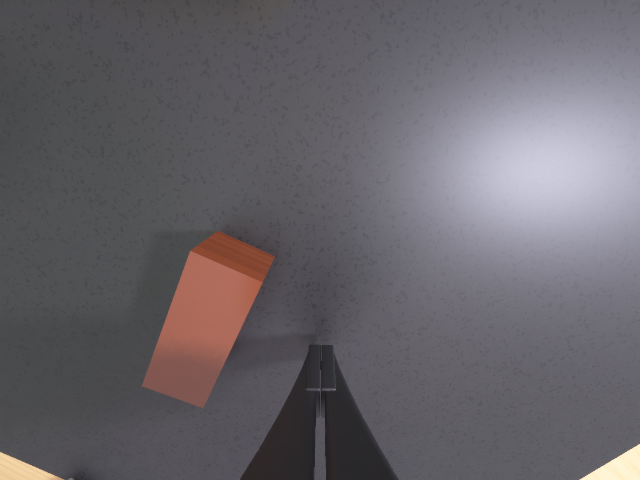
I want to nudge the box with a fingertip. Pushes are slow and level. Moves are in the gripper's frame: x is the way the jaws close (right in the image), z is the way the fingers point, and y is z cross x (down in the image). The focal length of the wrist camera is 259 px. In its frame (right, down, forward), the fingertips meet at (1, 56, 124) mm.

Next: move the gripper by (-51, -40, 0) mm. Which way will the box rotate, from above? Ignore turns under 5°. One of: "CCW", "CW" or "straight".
CCW
